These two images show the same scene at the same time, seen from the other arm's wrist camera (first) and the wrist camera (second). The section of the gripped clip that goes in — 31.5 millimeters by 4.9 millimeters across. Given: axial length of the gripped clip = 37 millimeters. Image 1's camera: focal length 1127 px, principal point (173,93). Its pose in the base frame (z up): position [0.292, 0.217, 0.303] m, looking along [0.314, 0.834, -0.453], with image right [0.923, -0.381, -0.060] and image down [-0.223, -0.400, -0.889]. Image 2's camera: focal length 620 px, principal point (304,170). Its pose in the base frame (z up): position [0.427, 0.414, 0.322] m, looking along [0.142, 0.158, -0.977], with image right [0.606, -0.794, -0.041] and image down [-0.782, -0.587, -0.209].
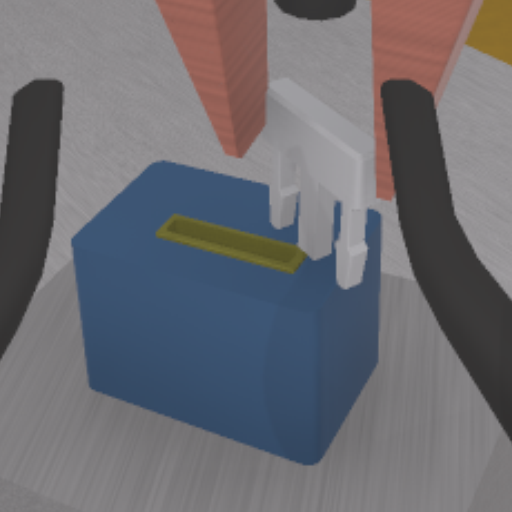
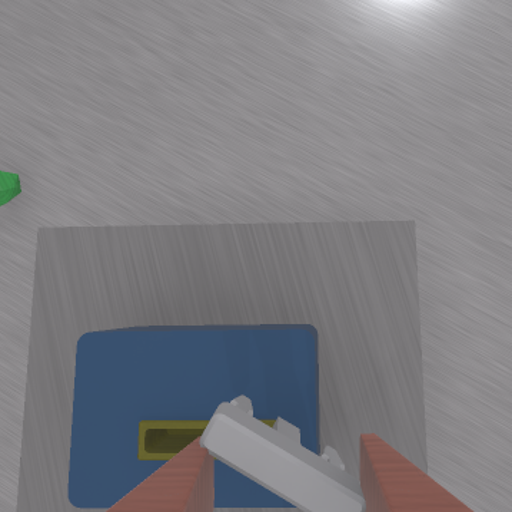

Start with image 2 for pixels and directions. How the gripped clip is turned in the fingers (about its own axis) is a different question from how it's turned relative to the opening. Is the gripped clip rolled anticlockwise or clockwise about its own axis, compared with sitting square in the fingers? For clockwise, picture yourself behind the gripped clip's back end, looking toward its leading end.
clockwise
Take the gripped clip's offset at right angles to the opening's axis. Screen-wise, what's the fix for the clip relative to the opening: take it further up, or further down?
Take it further down on the screen.
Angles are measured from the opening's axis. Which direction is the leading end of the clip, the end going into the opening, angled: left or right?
left
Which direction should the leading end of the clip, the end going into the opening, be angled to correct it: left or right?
right
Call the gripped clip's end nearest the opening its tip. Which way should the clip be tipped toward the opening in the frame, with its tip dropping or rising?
dropping
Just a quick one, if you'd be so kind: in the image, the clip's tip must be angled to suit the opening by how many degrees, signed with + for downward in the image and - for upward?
+1.9°
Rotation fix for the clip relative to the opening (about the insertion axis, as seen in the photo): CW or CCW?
CCW
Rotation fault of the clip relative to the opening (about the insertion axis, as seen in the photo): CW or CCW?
CW
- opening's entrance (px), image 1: (230,240)
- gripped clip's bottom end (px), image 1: (314,251)
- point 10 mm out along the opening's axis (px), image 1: (229,203)
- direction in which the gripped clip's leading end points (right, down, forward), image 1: [0.02, 0.86, 0.51]
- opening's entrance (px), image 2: (206,440)
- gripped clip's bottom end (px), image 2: (284,431)
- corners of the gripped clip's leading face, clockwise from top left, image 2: (241,394), (337,450), (328,468), (231,411)
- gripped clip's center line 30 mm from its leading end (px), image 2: (282,465)
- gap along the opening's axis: 1 mm
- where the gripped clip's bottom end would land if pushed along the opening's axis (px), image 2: (284,430)
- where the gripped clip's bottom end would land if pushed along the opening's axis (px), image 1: (314,255)
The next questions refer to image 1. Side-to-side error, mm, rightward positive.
19 mm
